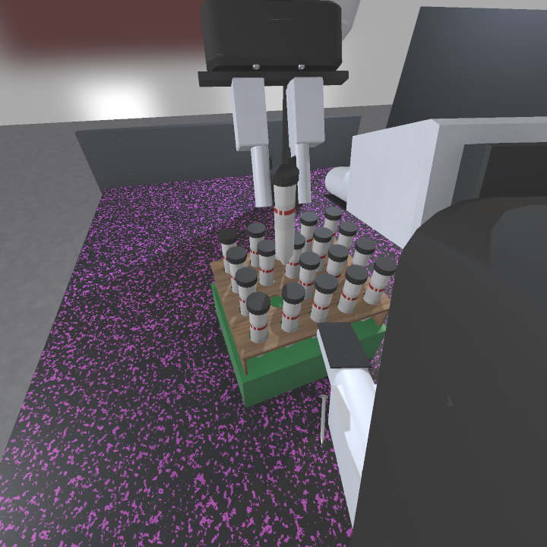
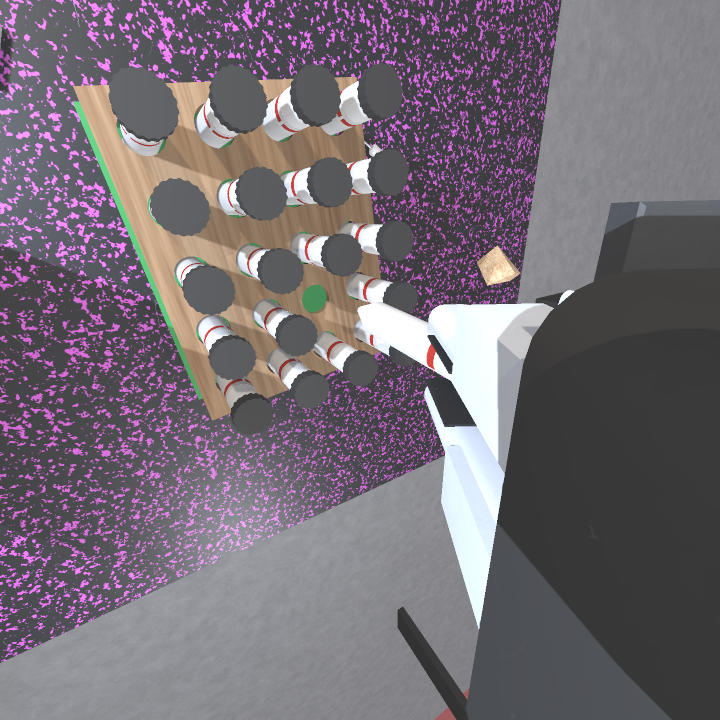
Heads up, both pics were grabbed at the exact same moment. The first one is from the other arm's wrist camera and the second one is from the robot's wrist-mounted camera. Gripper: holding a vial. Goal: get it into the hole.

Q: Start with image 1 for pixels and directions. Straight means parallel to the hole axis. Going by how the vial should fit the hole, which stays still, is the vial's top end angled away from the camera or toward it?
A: The top end is angled 2 degrees toward the camera.
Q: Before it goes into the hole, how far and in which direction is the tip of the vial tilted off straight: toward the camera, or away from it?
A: 2° away from the camera
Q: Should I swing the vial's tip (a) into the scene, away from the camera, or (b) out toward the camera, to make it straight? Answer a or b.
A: b
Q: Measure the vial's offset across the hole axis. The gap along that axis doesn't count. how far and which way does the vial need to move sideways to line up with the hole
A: 6 mm left
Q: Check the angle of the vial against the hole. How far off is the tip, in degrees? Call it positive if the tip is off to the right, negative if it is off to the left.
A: +3°
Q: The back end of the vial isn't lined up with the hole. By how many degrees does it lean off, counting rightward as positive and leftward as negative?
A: -3°
